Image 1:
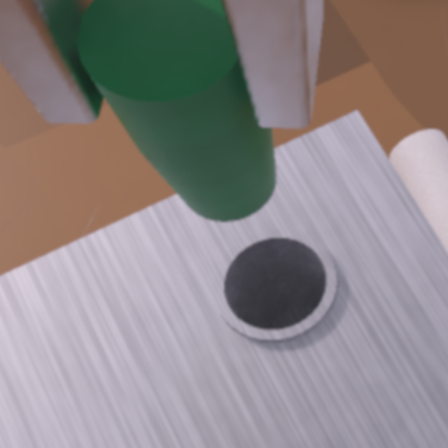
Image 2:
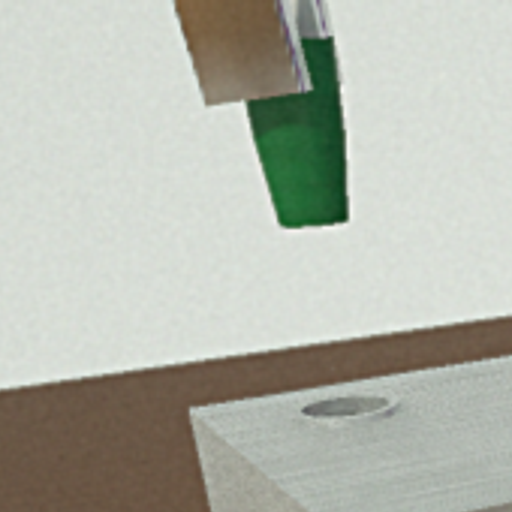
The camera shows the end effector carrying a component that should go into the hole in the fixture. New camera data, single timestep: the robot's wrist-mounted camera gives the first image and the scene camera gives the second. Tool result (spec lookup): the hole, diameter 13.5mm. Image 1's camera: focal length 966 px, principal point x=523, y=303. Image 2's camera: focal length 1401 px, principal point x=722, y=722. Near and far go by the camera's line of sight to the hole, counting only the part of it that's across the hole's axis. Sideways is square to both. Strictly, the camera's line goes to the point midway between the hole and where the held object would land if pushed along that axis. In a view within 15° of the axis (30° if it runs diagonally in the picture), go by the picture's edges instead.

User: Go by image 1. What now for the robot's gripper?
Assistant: It's lined up and straight, so guide it straight in.

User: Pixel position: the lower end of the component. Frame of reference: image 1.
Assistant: x=228, y=179

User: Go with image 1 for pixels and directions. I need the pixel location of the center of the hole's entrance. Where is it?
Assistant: x=275, y=282

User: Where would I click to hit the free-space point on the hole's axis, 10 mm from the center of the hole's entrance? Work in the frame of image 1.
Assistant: x=260, y=249

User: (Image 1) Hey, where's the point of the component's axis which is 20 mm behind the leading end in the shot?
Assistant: x=177, y=64

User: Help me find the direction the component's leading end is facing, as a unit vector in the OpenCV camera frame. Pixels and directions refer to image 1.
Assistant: [-0.06, 0.39, 0.92]

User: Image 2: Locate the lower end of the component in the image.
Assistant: x=314, y=223

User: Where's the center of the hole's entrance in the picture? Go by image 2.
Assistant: x=345, y=406

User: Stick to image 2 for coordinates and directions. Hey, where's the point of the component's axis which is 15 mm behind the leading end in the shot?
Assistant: x=295, y=113

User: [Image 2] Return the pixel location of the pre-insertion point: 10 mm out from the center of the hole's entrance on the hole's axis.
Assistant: x=334, y=341

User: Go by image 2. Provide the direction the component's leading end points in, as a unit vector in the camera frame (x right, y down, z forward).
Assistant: [0.05, 0.90, 0.44]

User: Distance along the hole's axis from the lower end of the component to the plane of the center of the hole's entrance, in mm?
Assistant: 27.1 mm

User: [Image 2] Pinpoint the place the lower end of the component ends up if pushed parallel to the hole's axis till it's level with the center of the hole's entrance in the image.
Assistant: x=345, y=406

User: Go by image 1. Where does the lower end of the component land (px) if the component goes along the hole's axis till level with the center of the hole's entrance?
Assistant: x=275, y=282
